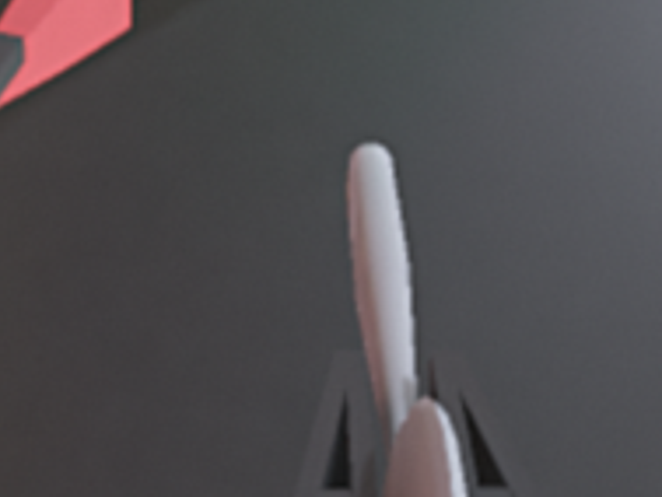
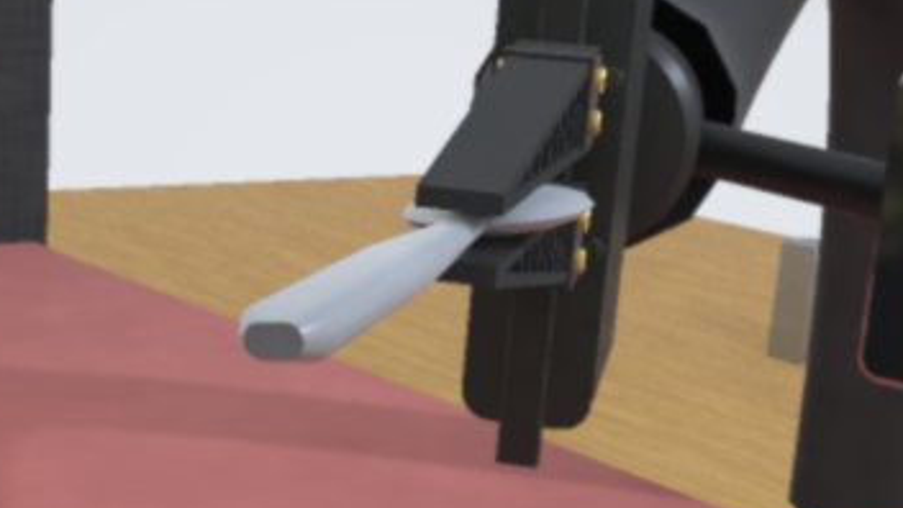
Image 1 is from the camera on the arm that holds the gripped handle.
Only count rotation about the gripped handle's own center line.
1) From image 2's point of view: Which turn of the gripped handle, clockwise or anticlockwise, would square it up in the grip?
clockwise
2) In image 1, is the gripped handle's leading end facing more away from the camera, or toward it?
away
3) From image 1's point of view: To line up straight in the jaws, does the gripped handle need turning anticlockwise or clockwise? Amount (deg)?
anticlockwise, 7°
